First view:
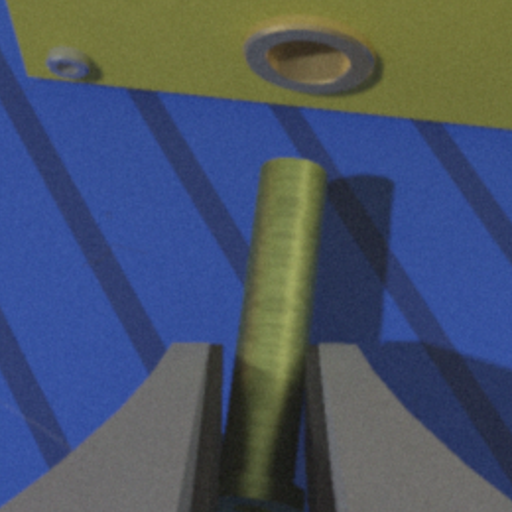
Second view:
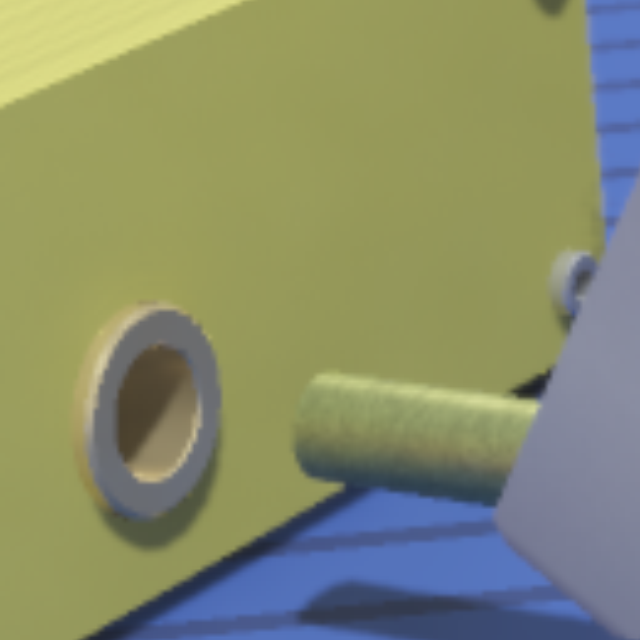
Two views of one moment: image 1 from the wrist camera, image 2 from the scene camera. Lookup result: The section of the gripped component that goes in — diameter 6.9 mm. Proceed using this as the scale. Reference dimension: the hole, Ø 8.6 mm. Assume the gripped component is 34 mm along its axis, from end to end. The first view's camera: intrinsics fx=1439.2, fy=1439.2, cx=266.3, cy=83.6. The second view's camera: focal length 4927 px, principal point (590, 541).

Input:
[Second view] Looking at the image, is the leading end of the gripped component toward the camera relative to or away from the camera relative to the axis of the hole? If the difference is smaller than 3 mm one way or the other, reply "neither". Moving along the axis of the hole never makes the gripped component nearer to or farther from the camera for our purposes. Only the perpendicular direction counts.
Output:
neither
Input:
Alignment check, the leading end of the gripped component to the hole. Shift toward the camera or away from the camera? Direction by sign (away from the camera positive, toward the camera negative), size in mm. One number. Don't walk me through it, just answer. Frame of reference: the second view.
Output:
0.3
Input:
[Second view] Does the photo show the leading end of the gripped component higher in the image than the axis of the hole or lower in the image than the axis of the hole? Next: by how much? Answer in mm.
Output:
higher, 0.7 mm
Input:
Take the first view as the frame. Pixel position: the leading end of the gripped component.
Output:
(294, 173)
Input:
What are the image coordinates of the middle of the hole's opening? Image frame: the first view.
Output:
(307, 62)
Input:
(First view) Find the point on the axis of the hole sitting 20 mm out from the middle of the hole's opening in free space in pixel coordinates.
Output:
(286, 237)
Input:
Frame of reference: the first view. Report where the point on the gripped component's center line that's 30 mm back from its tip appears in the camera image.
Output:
(257, 471)
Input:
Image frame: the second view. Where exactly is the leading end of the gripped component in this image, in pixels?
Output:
(325, 426)
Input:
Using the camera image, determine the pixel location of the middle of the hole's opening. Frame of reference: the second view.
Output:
(158, 412)
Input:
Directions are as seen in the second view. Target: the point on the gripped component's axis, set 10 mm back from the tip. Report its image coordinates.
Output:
(456, 445)
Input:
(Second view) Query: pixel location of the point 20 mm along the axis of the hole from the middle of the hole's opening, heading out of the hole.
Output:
(413, 449)
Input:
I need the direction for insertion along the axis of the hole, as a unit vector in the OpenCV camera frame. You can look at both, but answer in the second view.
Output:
[-0.84, -0.13, 0.53]
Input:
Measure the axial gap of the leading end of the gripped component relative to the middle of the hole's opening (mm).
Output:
13.3 mm
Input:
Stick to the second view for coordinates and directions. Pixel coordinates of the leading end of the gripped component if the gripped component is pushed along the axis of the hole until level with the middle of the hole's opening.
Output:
(157, 401)
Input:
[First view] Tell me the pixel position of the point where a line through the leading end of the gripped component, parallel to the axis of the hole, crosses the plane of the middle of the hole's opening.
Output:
(308, 59)
